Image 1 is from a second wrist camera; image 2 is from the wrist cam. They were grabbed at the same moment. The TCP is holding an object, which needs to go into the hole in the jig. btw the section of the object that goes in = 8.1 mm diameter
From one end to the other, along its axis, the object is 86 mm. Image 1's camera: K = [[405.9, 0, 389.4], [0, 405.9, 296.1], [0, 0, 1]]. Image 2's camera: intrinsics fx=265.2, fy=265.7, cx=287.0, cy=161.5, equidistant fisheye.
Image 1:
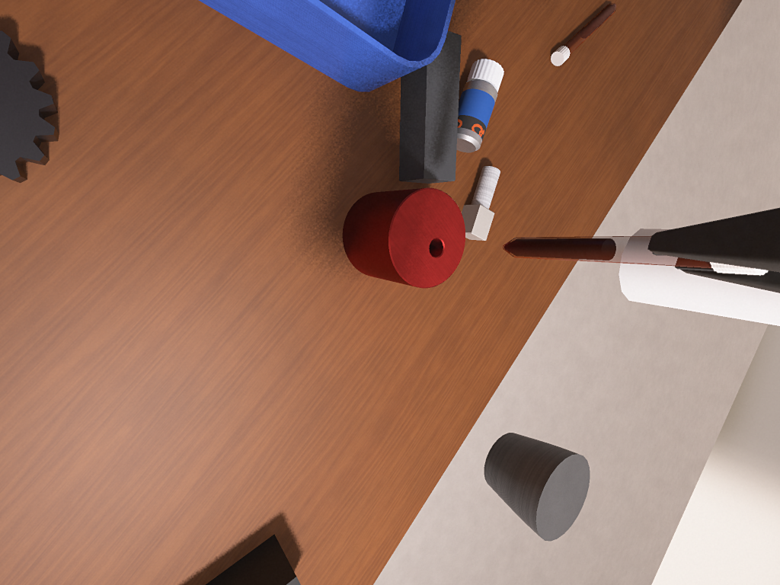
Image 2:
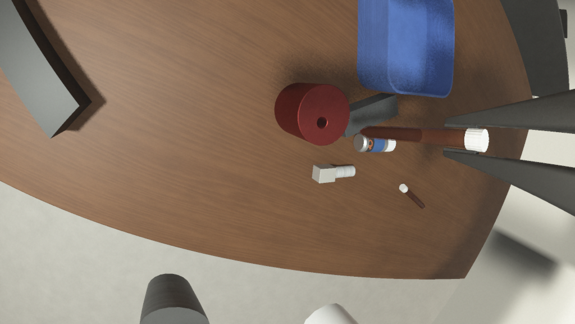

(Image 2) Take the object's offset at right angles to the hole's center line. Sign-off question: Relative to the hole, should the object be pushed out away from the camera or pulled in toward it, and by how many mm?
In toward the camera, 2.6 mm
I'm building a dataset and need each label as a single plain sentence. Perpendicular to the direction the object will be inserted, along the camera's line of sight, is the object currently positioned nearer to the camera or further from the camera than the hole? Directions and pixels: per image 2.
It is positioned further from the camera.
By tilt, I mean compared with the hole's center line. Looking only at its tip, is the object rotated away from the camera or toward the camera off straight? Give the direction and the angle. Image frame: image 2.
Away from the camera, 2°
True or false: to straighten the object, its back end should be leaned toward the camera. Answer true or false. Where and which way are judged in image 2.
false
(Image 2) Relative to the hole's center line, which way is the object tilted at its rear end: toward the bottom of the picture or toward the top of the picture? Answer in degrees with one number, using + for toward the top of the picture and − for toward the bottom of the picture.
+9
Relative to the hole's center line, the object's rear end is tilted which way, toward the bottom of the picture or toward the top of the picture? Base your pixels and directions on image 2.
up
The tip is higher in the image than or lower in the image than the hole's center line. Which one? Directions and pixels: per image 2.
higher
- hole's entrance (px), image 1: [436, 247]
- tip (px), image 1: [504, 247]
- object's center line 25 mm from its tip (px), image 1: [551, 248]
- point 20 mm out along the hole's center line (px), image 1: [465, 250]
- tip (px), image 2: [360, 131]
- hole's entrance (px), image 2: [322, 122]
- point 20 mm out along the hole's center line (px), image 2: [337, 127]
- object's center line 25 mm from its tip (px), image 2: [388, 133]
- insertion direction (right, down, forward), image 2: [-0.43, -0.28, 0.86]
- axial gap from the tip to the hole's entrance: 42.4 mm
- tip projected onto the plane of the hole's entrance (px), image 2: [325, 121]
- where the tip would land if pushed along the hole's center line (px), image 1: [437, 241]
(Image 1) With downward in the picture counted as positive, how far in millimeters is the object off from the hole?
-3.1 mm
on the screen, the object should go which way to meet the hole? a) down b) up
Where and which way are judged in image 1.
a
